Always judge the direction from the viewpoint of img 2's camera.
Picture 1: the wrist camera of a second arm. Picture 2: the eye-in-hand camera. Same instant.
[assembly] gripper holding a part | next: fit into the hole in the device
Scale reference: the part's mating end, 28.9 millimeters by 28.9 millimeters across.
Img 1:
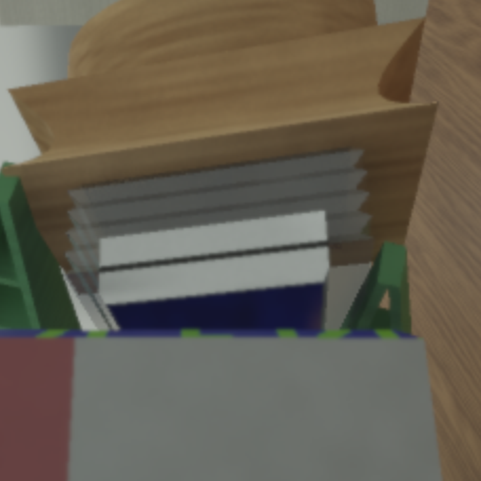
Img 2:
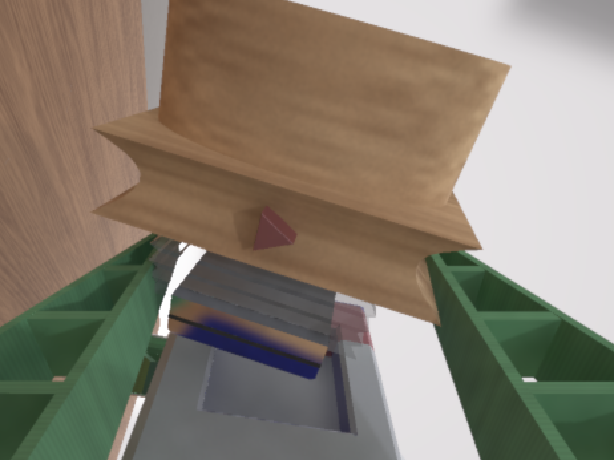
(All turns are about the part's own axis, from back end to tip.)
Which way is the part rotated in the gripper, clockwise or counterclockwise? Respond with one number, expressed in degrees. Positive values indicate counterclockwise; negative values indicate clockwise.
-10.8
